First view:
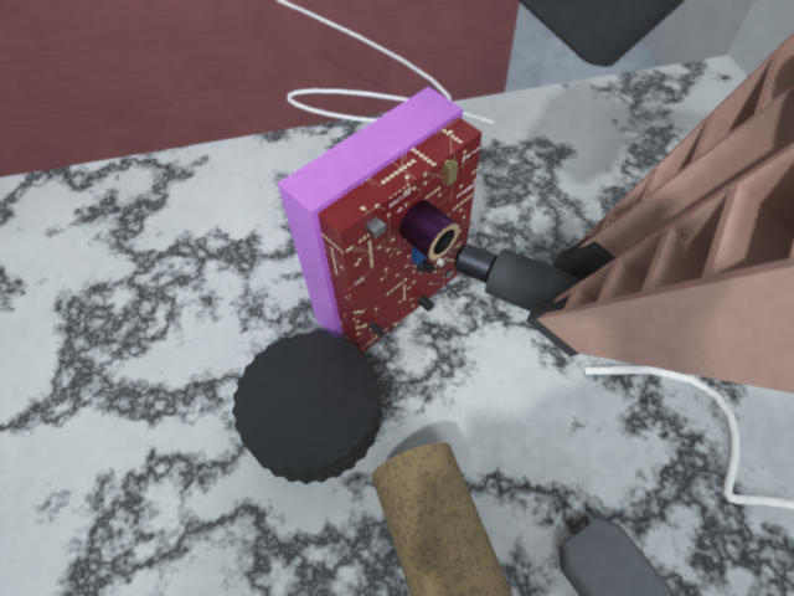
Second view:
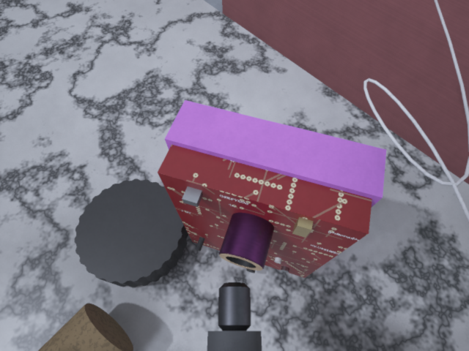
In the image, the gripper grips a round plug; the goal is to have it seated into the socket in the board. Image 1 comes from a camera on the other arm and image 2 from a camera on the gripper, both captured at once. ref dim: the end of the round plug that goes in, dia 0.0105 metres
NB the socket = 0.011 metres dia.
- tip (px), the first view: [458, 255]
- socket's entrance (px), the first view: [444, 242]
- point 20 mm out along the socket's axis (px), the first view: [486, 275]
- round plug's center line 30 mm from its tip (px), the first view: [538, 288]
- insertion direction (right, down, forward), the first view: [-0.68, -0.61, 0.40]
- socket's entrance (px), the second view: [240, 262]
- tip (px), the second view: [234, 283]
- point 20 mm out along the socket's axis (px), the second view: [222, 324]
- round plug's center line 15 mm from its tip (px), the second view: [234, 334]
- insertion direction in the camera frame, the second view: [0.30, -0.84, 0.45]
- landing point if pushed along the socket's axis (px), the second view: [240, 263]
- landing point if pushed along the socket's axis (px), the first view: [444, 244]
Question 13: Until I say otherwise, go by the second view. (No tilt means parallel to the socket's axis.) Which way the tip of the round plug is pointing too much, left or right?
It points too much to the left.
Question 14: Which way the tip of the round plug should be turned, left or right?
It should be turned to the right.
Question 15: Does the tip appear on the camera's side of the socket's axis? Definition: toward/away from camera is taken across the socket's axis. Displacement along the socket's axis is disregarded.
no
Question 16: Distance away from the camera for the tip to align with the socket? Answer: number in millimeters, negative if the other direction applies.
-1.3
